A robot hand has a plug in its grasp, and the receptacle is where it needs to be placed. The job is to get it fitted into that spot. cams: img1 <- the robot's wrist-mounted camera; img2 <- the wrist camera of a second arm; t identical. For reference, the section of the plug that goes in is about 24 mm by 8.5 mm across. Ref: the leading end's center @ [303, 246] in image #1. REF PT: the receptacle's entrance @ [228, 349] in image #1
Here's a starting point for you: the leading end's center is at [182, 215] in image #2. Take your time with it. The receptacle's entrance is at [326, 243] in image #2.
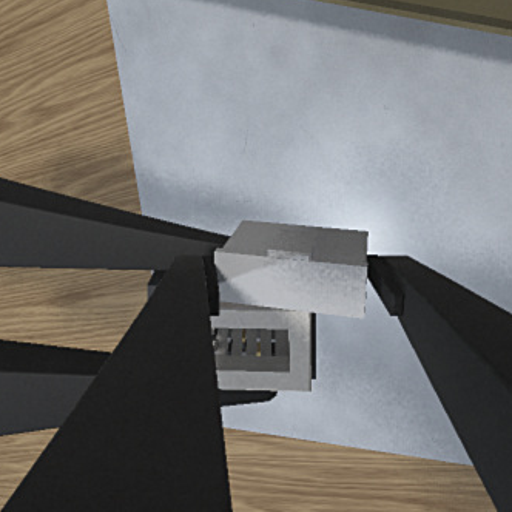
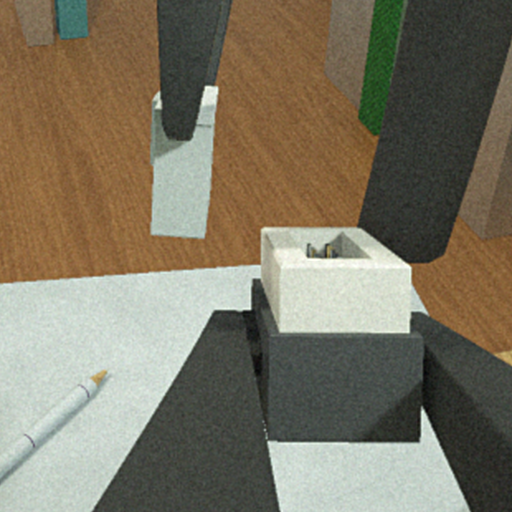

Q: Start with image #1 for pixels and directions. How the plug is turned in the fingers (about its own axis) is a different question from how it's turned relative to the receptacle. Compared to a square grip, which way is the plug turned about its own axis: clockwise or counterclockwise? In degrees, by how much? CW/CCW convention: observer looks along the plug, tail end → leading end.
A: 0°
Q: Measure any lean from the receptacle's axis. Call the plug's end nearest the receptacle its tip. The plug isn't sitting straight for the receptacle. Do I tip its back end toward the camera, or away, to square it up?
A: Toward
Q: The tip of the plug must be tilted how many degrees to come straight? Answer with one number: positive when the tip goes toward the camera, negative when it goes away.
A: -3°
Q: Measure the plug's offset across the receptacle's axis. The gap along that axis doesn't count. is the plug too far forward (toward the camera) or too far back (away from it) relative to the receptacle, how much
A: too far forward, 22.9 mm
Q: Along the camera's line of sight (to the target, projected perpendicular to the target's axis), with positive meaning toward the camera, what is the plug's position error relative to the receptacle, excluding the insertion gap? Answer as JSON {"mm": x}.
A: {"mm": 22.9}
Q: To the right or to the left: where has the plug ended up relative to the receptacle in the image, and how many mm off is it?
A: To the right, 14.3 mm
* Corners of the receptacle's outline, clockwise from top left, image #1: [168, 326], [289, 329], [290, 372], [169, 369]
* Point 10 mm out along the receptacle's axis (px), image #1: [225, 370]
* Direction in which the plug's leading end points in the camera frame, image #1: [0.30, -0.19, 0.93]
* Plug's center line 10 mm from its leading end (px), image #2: [185, 158]
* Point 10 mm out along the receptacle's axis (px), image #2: [327, 178]
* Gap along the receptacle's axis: 2.3 mm
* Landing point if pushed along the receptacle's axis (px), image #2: [182, 228]
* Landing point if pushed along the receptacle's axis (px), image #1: [303, 242]
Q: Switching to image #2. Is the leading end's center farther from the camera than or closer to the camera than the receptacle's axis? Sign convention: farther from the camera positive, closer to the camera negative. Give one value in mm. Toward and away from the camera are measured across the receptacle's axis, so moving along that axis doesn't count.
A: 13.6
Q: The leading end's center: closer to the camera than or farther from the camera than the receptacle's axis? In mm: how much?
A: 13.6 mm farther
